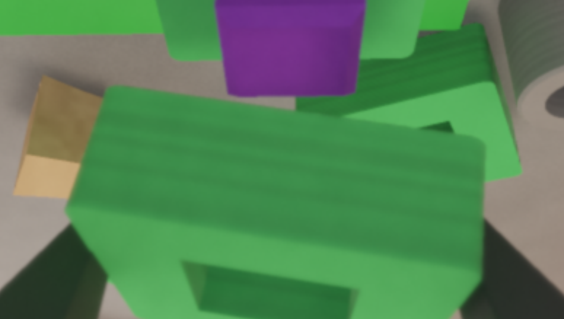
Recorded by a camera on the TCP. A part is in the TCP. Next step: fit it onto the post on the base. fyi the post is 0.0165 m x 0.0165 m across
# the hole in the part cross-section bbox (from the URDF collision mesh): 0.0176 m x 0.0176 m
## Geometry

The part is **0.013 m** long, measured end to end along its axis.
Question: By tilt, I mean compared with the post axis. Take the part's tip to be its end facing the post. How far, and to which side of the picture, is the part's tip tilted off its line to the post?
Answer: 10° to the right

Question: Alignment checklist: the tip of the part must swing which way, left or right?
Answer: left

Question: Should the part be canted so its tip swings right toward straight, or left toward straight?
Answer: Left

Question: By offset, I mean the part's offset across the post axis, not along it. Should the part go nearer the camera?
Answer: Yes

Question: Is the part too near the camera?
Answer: No
